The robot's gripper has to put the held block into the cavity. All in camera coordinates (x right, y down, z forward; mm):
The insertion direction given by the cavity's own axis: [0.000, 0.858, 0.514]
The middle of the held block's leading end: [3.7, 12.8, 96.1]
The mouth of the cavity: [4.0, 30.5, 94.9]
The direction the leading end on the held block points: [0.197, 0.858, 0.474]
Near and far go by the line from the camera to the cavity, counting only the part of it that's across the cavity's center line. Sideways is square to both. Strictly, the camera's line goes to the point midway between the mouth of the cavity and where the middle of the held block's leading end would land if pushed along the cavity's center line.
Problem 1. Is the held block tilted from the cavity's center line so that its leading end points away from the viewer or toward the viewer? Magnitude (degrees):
Toward, 1°
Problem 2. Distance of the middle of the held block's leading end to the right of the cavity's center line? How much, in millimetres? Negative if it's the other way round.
-1
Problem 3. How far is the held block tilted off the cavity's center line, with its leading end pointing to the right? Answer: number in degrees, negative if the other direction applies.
11
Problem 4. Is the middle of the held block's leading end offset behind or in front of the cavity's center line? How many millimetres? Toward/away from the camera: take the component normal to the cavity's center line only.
Behind, 10 mm
